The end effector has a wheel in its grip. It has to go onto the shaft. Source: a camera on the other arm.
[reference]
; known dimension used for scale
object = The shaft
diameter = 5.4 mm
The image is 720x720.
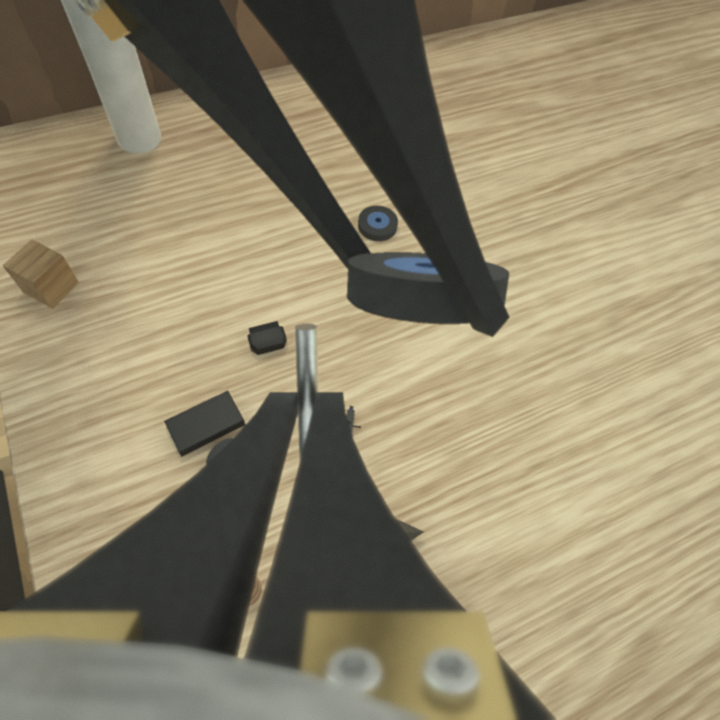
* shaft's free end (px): (306,326)
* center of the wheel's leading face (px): (424,303)
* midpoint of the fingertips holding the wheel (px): (427,303)
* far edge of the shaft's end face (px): (307,323)
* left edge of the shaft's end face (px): (294,326)
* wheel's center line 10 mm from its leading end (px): (427,266)
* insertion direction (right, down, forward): [-0.01, 0.93, 0.37]
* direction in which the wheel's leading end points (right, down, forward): [-0.06, 0.94, 0.34]
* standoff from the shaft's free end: 1.3 mm
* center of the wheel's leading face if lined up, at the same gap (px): (305,321)
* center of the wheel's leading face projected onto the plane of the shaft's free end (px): (424,307)

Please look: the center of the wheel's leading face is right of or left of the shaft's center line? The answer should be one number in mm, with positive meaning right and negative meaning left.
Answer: 29.9

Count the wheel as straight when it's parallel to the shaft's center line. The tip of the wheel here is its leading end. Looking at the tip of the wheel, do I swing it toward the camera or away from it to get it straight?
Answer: Away

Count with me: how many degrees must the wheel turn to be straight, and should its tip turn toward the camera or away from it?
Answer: 2 degrees, away from the camera.

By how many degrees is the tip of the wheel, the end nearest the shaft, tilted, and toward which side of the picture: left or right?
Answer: 3° to the left

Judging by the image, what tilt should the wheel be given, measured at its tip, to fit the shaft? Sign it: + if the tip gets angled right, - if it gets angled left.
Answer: 3°

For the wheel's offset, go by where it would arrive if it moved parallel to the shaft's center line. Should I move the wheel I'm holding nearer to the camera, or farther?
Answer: I should move it nearer.

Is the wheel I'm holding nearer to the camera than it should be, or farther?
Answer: It's farther than it should be.
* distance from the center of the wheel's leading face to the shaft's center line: 35.0 mm
